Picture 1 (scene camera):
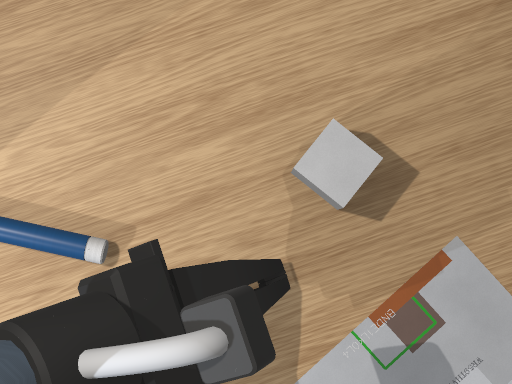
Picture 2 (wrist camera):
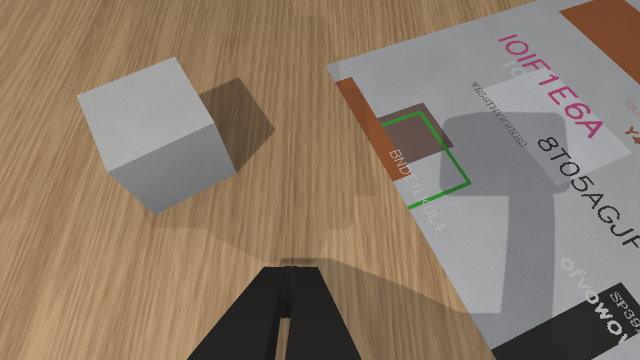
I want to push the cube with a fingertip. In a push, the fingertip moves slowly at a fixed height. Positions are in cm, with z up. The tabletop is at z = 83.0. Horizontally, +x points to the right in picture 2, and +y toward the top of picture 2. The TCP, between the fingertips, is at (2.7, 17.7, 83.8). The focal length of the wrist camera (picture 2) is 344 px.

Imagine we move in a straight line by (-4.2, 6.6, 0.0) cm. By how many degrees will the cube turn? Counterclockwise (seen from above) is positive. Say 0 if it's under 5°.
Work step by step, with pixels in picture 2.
The push goes from (291, 274) to (207, 130).
In picture 2, it goes mostly up.
The center of mass is at (164, 138). Projected to the push's height, it's at (174, 153).
The push's line passes right of the center of mass.
Pushing up, right of the center of mass, turns it counterclockwise.
Answer: 38
